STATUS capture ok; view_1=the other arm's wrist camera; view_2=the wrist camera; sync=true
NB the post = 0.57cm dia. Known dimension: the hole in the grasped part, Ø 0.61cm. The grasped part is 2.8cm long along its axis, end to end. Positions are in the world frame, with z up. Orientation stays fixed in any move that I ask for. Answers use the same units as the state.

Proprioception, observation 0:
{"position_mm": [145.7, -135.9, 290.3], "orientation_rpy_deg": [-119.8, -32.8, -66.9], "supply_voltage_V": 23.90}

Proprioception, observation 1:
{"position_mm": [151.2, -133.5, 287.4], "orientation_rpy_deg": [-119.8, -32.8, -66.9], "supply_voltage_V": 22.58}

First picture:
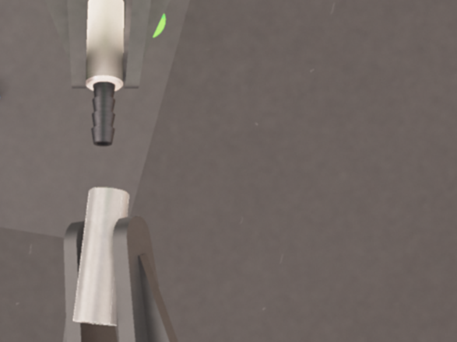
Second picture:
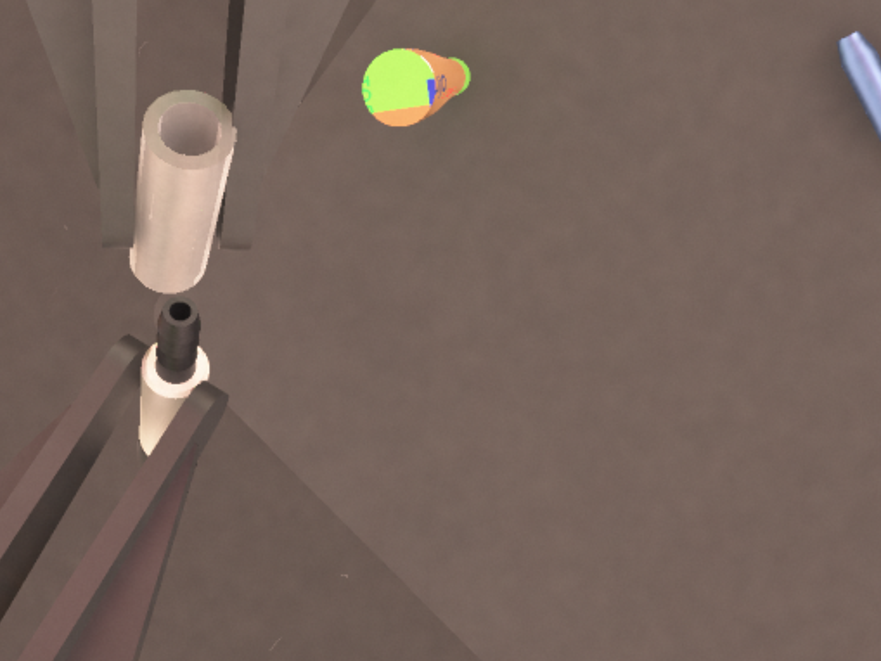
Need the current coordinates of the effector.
[151.2, -133.5, 287.4]
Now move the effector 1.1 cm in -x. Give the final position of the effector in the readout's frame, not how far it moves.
[140.2, -133.5, 287.4]
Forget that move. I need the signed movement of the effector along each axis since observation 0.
[5.5, 2.4, -2.9]
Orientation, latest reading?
[-119.8, -32.8, -66.9]
